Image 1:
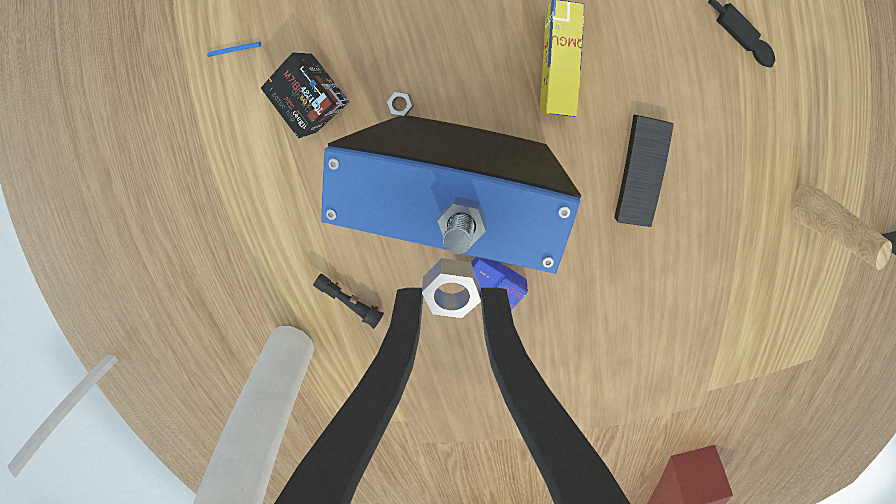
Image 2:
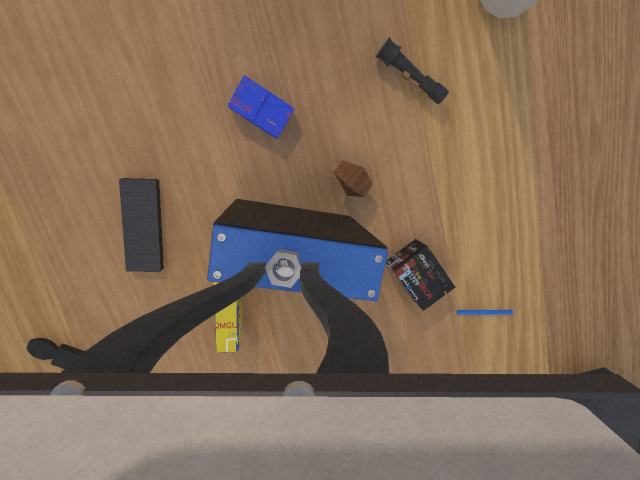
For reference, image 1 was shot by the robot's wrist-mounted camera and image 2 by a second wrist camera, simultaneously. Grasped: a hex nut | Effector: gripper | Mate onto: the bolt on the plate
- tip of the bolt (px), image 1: (457, 241)
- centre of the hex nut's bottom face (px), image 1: (451, 280)
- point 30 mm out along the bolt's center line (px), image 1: (443, 289)
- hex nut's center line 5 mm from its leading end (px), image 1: (451, 289)
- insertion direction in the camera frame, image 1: [0.14, -0.44, 0.89]
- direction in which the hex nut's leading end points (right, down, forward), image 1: [0.00, -0.53, 0.85]
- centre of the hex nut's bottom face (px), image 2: (285, 266)
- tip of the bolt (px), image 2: (285, 274)
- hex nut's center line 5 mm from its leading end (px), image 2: (284, 268)
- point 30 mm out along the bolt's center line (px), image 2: (286, 295)
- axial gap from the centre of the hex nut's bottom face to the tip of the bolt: 11 mm
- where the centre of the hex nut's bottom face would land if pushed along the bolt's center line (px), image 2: (285, 259)
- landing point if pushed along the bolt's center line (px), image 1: (456, 263)
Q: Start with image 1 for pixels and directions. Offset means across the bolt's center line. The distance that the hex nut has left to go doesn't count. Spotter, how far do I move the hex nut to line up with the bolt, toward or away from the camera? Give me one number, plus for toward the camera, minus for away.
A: +8 mm
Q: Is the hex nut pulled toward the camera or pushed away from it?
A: pushed
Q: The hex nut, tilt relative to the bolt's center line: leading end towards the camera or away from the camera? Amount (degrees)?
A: 4° towards
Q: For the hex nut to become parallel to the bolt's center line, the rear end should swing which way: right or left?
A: left
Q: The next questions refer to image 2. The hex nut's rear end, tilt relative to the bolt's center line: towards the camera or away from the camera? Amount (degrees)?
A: 6° towards
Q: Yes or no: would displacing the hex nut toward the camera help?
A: No
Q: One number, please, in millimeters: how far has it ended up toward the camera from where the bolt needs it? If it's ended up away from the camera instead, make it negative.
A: +8 mm
